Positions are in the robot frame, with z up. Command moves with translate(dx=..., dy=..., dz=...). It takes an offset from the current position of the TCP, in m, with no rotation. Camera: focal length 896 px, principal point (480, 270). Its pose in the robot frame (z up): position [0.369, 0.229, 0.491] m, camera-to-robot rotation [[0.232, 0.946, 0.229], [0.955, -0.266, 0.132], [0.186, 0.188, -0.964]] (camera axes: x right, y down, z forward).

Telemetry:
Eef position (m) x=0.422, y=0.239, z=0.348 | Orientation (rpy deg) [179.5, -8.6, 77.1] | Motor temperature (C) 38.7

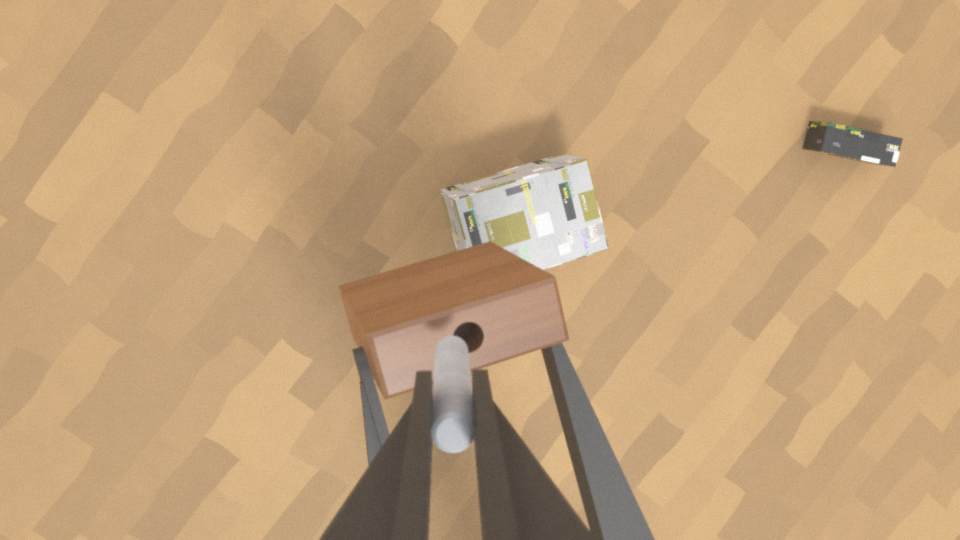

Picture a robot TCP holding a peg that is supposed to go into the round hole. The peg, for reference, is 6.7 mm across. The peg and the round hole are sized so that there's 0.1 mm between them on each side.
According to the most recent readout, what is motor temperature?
38.7 C
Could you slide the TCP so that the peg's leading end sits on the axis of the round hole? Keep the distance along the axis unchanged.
translate(dx=0.002, dy=0.006, dz=0.000)
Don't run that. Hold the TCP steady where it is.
translate(dx=0.000, dy=0.000, dz=0.000)
